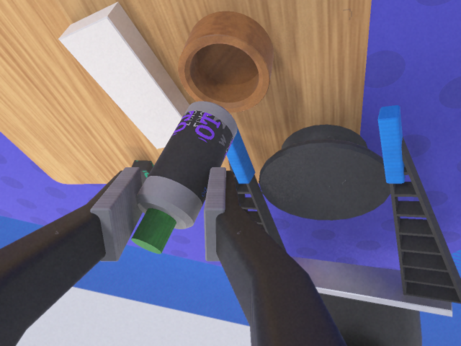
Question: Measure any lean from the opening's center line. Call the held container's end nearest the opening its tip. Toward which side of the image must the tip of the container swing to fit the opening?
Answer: Left
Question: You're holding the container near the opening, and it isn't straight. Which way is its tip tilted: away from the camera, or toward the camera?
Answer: toward
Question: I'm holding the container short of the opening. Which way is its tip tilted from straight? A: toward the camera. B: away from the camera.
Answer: A
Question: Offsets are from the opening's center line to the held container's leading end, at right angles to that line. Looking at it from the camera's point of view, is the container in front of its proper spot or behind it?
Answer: behind
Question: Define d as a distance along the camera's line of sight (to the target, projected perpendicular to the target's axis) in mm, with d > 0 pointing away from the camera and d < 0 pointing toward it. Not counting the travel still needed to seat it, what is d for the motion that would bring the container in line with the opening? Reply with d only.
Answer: -4.2
